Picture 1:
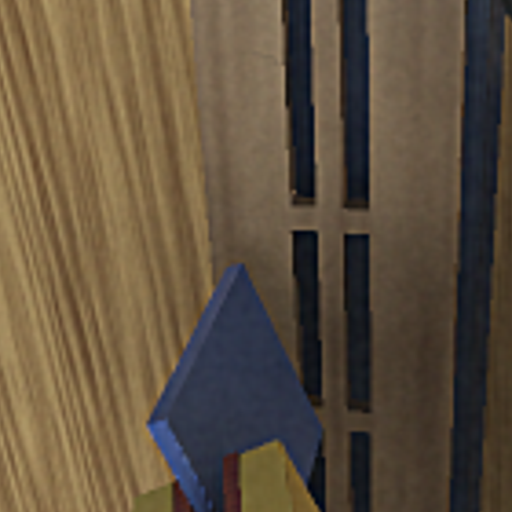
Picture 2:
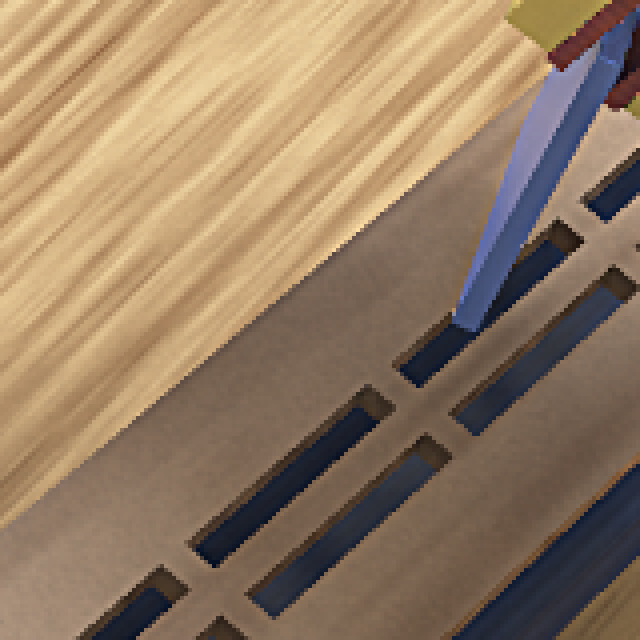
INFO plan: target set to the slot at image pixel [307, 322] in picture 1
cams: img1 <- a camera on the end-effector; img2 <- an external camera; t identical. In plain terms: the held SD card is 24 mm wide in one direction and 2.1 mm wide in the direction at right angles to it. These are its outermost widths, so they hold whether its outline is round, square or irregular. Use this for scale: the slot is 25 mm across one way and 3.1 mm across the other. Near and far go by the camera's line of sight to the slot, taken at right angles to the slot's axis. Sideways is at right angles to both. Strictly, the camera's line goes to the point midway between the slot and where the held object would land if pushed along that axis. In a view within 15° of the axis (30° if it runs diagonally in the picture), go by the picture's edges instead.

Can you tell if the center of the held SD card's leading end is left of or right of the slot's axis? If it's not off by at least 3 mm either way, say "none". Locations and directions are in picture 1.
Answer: none

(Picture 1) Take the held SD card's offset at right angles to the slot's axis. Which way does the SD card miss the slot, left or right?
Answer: left

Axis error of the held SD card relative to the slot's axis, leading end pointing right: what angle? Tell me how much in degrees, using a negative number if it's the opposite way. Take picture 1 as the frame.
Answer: -1

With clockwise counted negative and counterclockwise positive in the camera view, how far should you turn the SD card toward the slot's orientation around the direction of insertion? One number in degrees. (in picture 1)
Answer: -21°

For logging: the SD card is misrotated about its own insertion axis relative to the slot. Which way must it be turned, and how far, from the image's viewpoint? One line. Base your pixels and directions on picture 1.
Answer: clockwise 21 degrees
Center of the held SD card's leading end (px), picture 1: (276, 350)
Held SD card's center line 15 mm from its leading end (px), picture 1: (248, 422)
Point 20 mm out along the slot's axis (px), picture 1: (269, 413)
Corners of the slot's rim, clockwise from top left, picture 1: (291, 229), (317, 231), (323, 408), (299, 406)
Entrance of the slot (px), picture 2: (489, 301)
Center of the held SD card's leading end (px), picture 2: (499, 226)
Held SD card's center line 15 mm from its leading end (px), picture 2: (565, 104)
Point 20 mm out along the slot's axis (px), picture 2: (572, 139)
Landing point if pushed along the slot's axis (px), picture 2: (470, 283)
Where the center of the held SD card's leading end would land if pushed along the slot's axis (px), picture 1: (290, 320)
